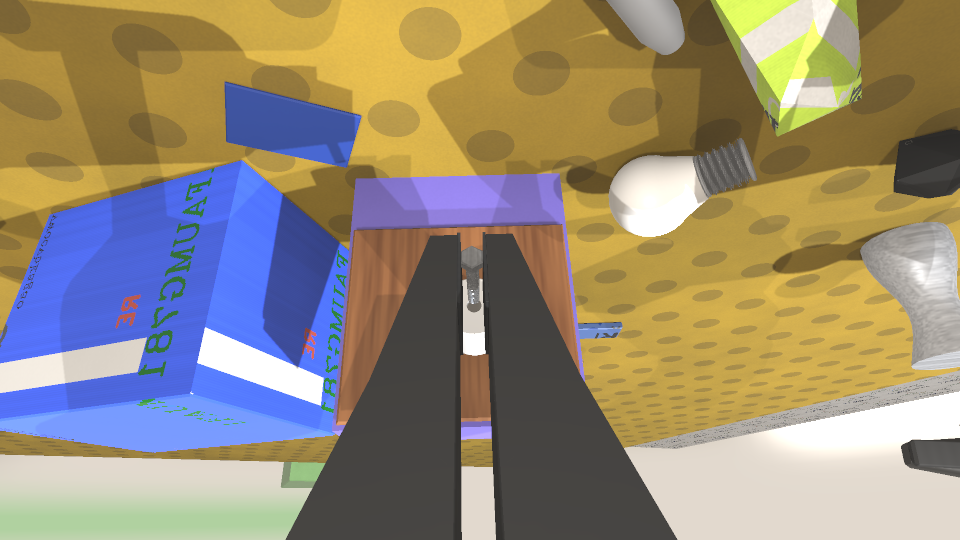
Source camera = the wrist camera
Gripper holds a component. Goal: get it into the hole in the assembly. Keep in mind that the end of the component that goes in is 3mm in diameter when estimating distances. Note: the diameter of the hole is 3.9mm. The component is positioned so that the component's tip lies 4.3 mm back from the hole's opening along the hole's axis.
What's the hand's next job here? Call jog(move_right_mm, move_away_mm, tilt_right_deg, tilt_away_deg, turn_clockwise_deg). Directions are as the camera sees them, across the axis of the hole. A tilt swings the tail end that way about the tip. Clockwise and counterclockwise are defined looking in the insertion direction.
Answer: jog(0.0, 0.1, 0, 3, 0)
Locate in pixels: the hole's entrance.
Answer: (474, 305)
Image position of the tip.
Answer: (473, 299)
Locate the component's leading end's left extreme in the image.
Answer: (468, 299)
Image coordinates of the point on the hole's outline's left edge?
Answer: (466, 305)
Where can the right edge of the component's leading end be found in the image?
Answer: (479, 298)
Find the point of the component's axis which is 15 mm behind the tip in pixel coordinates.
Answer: (472, 275)
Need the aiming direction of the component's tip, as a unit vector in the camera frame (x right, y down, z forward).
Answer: [0.02, 0.41, 0.91]
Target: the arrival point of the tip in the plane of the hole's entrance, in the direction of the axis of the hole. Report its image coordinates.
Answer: (474, 305)
